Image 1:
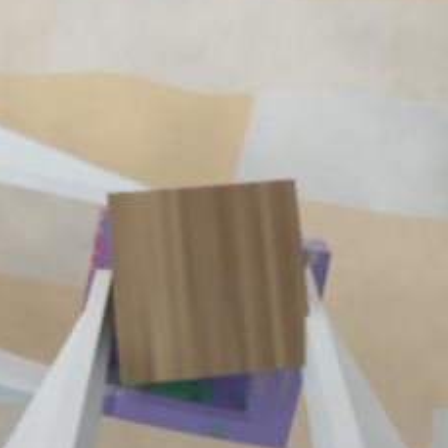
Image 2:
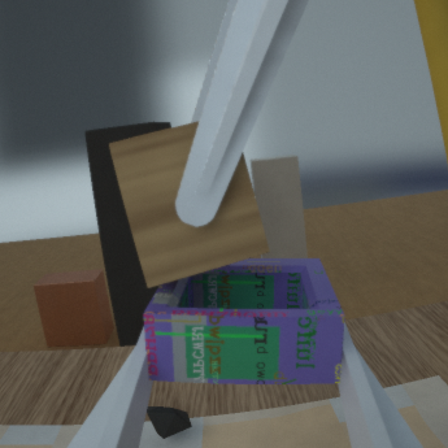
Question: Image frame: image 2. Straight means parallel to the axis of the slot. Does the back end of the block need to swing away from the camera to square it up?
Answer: No
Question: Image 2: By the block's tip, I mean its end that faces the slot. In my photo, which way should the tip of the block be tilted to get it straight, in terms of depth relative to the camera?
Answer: Away from the camera
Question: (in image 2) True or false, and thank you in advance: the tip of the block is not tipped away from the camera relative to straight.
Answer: True
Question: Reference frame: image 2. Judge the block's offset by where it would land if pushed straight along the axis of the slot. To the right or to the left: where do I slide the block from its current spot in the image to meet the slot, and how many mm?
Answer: To the right, 13 mm
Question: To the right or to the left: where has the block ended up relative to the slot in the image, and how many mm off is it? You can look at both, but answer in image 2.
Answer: To the left, 13 mm
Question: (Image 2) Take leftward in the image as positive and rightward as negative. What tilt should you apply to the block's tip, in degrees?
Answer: 15°
